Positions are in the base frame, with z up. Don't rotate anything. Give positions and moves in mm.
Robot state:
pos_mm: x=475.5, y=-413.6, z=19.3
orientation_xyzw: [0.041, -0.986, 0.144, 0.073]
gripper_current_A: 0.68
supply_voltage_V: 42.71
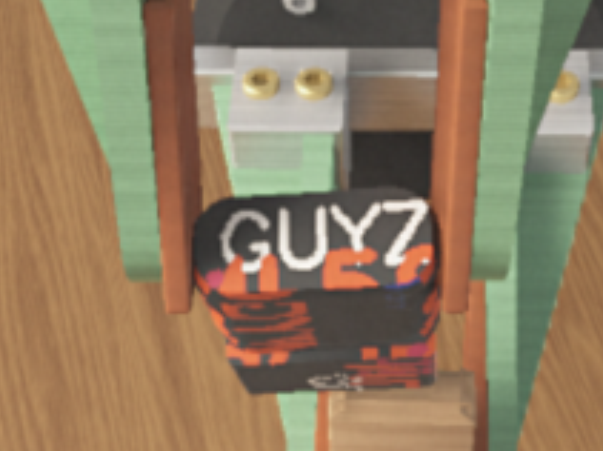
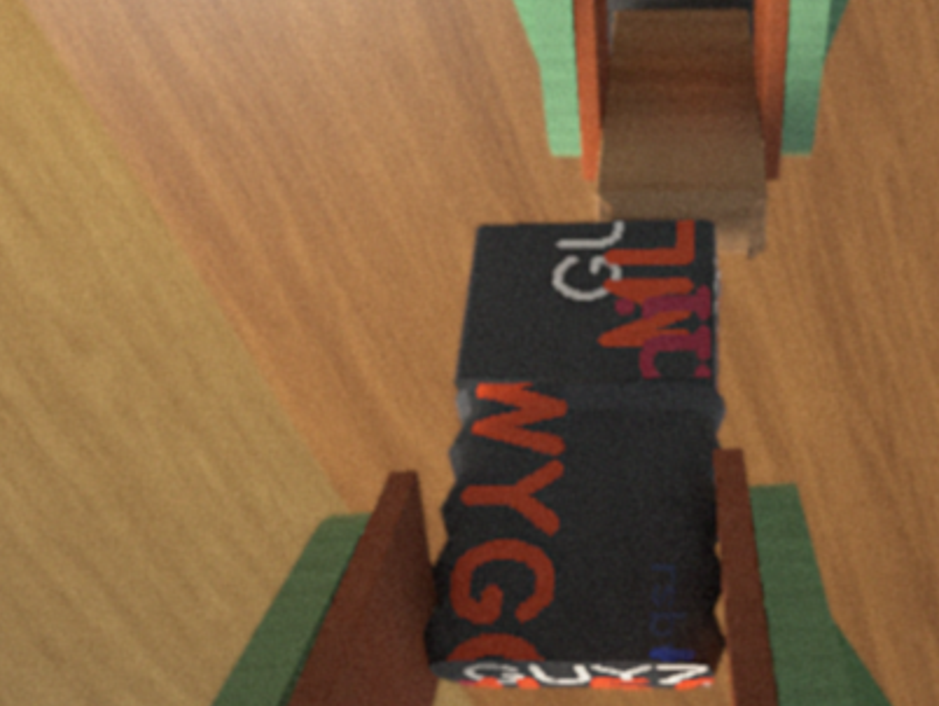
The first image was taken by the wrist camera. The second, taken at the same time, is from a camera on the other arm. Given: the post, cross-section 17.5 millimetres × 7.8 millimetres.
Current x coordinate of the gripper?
475.5 mm
